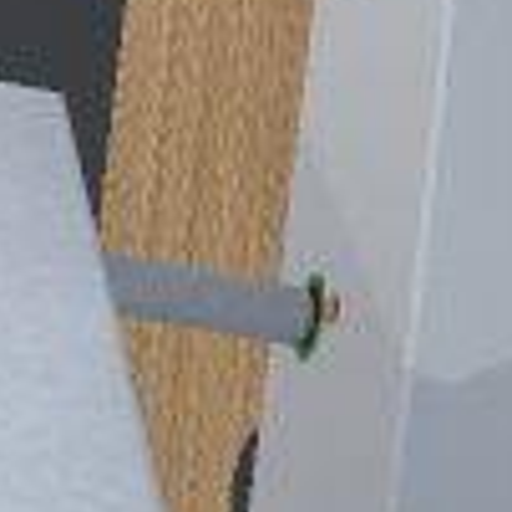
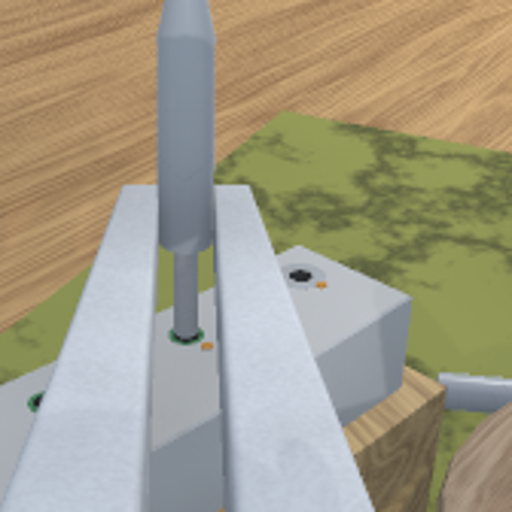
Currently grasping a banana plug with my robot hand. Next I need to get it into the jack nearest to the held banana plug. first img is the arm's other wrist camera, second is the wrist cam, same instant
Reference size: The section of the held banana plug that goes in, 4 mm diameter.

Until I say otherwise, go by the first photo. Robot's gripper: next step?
It's lined up and straight, so slide it straight in.
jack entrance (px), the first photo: (310, 317)
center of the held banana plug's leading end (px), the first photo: (307, 317)
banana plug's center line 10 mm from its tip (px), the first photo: (163, 292)
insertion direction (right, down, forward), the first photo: [0.96, 0.17, 0.21]
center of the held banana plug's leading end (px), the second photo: (185, 334)
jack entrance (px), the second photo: (186, 334)
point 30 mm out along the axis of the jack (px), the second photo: (186, 173)
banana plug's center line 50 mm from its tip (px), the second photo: (185, 49)
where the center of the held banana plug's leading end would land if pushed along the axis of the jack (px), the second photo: (185, 334)
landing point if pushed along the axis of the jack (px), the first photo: (309, 318)
